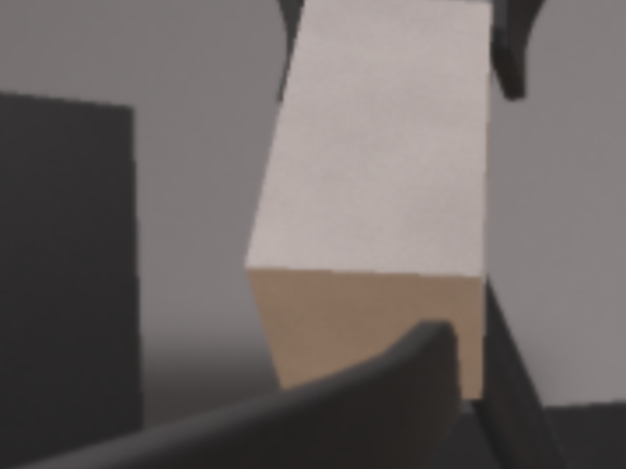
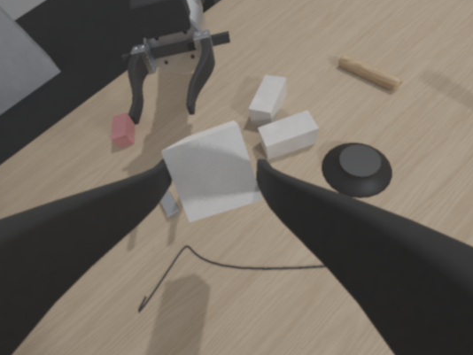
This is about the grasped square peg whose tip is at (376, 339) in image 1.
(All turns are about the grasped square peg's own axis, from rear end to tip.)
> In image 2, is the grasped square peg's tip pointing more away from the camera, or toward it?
Away
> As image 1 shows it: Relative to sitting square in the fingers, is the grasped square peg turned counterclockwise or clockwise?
Clockwise
